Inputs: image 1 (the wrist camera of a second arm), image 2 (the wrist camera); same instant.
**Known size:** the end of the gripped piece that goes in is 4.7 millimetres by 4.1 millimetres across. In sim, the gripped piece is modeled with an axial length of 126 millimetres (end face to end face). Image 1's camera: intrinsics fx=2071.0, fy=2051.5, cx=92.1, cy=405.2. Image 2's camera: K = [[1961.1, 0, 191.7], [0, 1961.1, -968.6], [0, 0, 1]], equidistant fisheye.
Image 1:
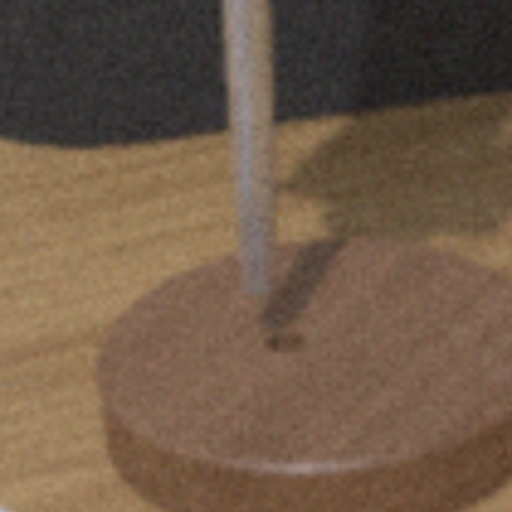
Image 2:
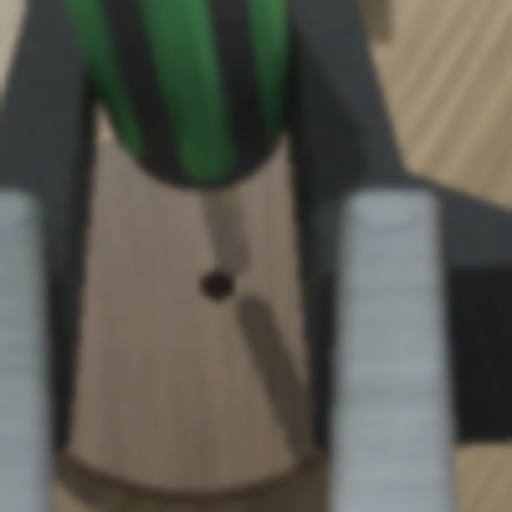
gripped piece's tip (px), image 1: (260, 288)
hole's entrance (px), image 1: (286, 342)
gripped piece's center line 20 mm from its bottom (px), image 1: (252, 129)
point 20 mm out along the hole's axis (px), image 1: (273, 186)
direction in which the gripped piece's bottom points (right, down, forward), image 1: [0.09, 0.83, 0.55]
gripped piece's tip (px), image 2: (234, 261)
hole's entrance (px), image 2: (218, 285)
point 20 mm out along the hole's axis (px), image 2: (215, 243)
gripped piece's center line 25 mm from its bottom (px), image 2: (222, 204)
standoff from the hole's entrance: 7.2 mm
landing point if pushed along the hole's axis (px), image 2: (234, 275)
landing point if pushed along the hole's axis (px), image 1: (265, 342)
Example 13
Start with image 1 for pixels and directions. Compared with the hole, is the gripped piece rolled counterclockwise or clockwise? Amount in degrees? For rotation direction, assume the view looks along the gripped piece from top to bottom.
Unclear from this view: somewhere between 10° clockwise and 24° counterclockwise. A closer look or another angle would help.
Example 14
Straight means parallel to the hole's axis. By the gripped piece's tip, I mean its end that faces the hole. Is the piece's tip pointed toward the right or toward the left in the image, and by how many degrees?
Toward the left, 2°
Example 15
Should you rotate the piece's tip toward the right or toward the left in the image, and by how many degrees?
Toward the right, 2°
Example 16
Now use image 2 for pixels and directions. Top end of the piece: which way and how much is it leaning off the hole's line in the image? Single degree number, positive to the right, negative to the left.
-3°
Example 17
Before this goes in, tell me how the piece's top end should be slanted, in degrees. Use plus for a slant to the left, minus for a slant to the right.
-3°
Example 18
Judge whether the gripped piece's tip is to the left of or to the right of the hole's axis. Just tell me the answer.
right
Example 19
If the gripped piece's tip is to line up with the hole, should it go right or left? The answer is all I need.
left
